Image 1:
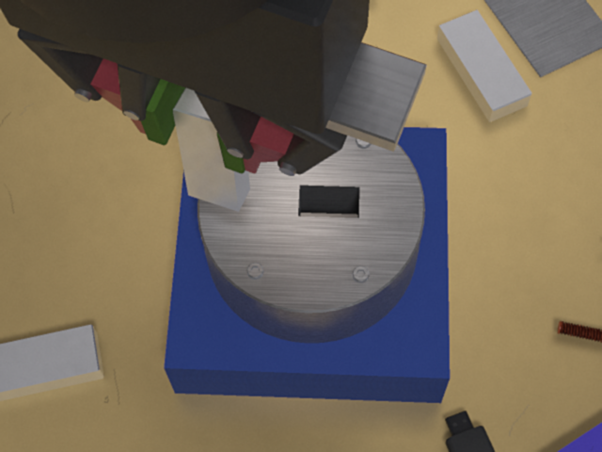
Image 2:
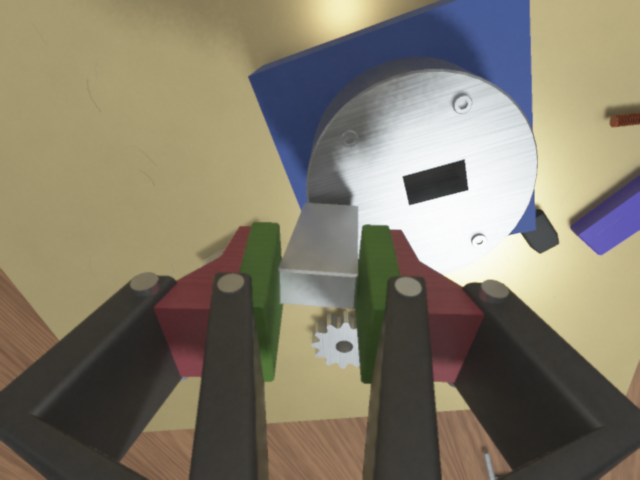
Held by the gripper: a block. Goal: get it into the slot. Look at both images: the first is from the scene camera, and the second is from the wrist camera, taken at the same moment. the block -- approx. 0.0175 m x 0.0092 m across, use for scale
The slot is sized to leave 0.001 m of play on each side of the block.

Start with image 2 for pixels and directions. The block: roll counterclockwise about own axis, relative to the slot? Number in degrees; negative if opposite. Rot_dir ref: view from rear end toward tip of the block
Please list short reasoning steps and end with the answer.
Across its tip, its midline runs from (306, 215) to (355, 218)
Matched to the slot, that would run from (307, 223) to (355, 210)
So it's rolled about 19° clockwise
Answer: -19
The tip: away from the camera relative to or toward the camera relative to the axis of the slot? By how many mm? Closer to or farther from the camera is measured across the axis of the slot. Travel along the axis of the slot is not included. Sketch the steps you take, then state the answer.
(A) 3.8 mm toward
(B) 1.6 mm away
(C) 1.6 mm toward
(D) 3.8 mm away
Image 2: tip at (330, 217), slot at (435, 183)
Image 1: tip at (219, 193), slot at (329, 201)
Let g be the gap along the axis, d the offset away from image 2's camera, and s the offset to the right in image 2
s ≈ -34.9 mm
In image 2 it looks -6.3 mm out along the axis: 0.46 g + 0.85 d + 0.27 s = -6.3
In image 1 it looks 2.3 mm out along the axis: 0.44 g - 0.9 d - 0.06 s = 2.3
Solving: g = 3.8 mm, d = 1.6 mm
Answer: B
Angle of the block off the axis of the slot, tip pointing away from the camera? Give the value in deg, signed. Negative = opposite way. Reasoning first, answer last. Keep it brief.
If it were straight, the block would be seen about 29° from end-on
It's seen about 22° from end-on
Its rear end leans 29 - 22 = 7° toward the camera, so its tip points away from the camera
Answer: 7
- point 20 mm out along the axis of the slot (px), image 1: (329, 172)
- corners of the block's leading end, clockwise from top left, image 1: (201, 175), (248, 191), (238, 211), (190, 195)
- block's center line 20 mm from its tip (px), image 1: (214, 156)
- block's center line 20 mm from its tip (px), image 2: (325, 243)
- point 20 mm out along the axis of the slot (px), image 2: (451, 213)
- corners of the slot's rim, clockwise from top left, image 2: (401, 176), (465, 158), (469, 190), (408, 206)
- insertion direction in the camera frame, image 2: [0.05, -0.53, 0.84]
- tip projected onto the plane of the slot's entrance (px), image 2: (331, 211)
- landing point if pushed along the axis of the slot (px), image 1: (220, 198)
